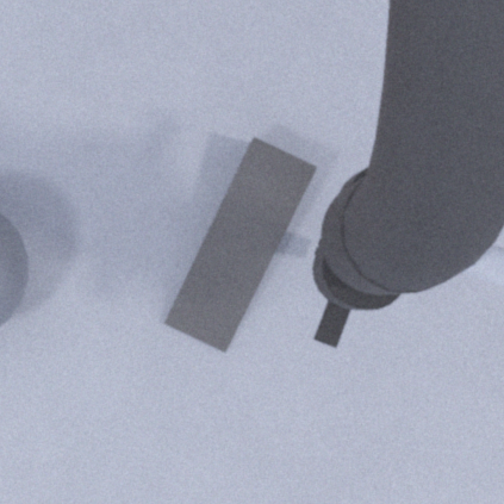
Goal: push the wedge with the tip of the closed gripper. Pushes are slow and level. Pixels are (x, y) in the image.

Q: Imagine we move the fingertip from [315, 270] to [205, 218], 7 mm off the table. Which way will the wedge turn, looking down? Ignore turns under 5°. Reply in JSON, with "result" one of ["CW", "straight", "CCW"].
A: {"result": "CW"}
